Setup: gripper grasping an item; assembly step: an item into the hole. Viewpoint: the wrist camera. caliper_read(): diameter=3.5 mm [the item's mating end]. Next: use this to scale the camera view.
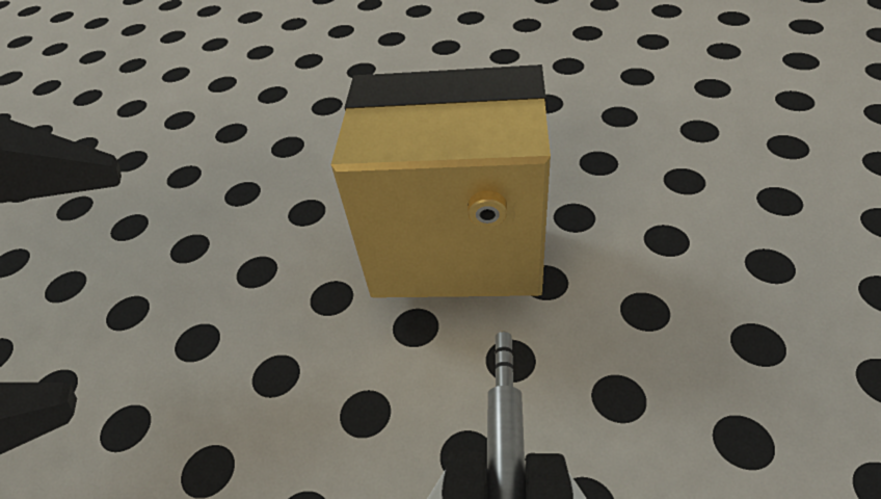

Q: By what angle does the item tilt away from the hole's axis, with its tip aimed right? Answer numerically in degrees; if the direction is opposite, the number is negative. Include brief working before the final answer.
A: Tip at (503, 334)
30 mm back along its center line: (506, 475)
If it were straight, that would be at (506, 475)
The difference has a component of 0.0 px left
At about 5.63 px/mm, that's 0.0 / 5.63 = 0.0 mm
Its rear end leans asin(0.0 / 30) = 0° that way
Final answer: 0
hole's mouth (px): (487, 214)
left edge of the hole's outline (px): (479, 214)
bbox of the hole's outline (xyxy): [479, 209, 495, 220]
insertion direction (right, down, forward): [0.06, -0.75, 0.65]
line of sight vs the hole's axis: 45°
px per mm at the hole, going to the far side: 2.8
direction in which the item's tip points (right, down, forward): [0.06, -0.75, 0.65]
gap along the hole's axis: 36.3 mm
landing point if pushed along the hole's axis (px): (501, 214)
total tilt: 0°
